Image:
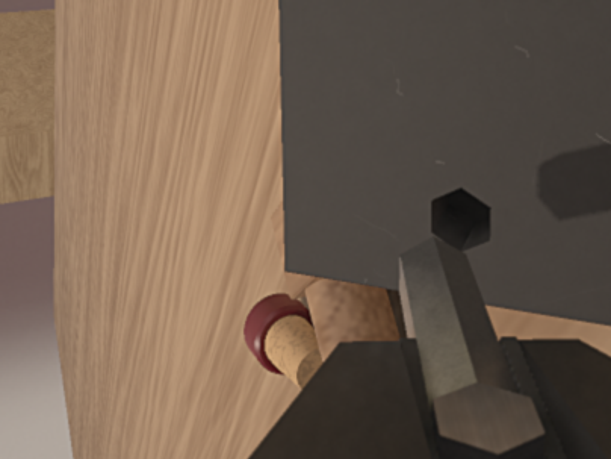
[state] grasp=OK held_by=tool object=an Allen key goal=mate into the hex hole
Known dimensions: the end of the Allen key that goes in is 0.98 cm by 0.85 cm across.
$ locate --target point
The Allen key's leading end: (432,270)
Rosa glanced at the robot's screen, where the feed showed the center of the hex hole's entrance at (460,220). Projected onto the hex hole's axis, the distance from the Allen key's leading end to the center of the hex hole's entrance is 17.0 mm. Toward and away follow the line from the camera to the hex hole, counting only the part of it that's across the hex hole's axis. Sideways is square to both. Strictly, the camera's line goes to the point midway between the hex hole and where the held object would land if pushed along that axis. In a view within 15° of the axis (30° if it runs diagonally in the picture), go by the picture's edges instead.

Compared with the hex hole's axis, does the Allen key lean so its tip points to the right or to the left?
Left
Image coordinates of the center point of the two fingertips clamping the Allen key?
(457,359)
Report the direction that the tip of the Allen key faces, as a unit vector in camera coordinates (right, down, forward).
[-0.02, -0.17, 0.99]
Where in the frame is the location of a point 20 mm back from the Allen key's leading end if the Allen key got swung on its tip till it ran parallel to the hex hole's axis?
(385,351)
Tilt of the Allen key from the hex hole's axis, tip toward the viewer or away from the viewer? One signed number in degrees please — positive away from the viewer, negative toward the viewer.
+11
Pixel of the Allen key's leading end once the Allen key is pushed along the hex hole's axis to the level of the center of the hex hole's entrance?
(460,220)
